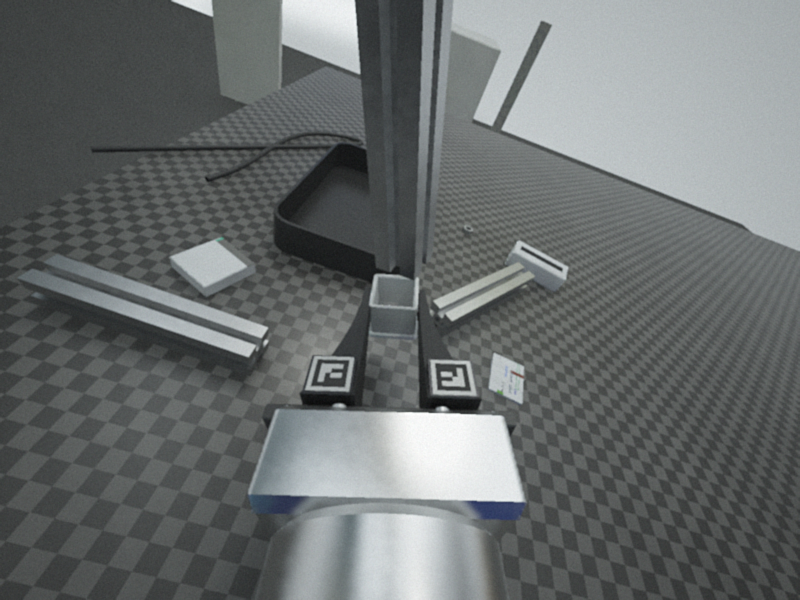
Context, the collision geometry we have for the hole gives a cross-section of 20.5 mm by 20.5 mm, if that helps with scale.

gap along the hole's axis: 20 mm
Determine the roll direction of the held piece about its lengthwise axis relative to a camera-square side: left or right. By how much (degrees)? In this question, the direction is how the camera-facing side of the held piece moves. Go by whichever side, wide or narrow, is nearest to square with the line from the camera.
27° left
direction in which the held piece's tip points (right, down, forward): [0.01, 0.69, 0.72]
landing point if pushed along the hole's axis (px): [403, 291]
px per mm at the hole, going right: 1.9
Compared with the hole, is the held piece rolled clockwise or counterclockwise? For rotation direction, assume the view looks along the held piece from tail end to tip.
clockwise
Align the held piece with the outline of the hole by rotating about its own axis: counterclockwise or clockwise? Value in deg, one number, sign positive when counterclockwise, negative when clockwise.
24
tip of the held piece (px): [404, 261]
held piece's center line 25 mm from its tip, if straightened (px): [407, 215]
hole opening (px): [395, 290]
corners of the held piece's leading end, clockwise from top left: [396, 244], [432, 255], [414, 280], [376, 267]
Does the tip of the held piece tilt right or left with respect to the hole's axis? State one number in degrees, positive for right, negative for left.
2
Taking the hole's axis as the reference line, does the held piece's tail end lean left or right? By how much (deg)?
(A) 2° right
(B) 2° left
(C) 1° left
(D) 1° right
B
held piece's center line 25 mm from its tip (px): [404, 215]
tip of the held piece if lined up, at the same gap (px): [395, 260]
